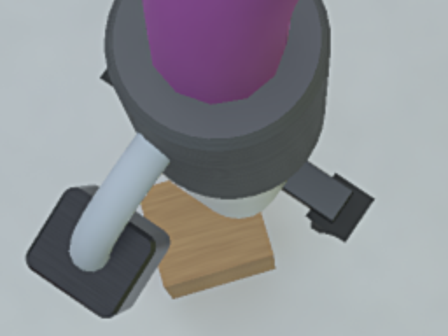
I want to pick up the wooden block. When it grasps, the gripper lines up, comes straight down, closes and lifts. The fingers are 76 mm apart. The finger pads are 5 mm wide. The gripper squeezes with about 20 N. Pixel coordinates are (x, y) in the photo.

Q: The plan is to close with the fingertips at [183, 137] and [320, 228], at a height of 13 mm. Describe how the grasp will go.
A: A finger catches its edge, and pushes it aside.
